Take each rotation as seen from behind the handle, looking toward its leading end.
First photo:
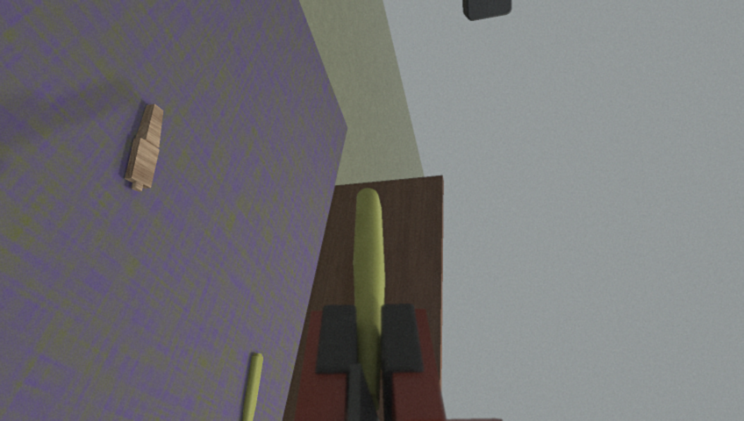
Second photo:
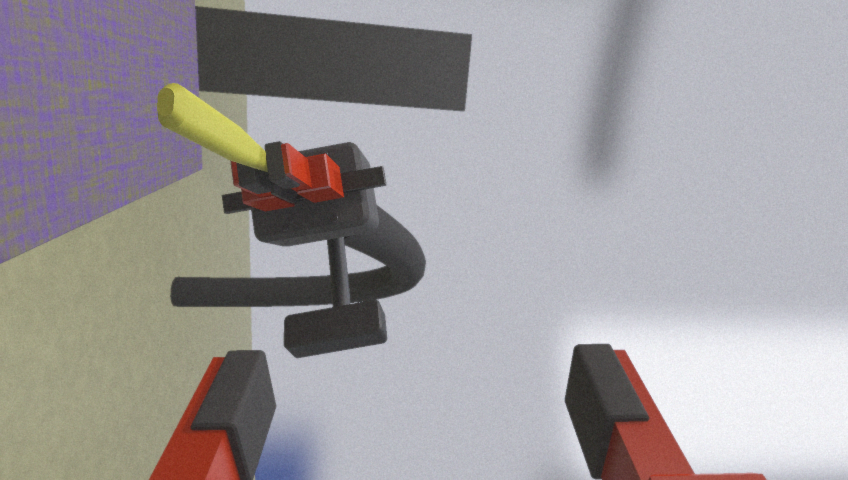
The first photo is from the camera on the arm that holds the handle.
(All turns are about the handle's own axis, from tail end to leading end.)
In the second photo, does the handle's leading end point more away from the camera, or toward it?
Toward

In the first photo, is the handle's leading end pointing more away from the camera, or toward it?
Away

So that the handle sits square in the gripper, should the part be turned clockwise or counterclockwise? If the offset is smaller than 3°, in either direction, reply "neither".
Clockwise

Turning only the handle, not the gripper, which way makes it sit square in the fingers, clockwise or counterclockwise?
Clockwise
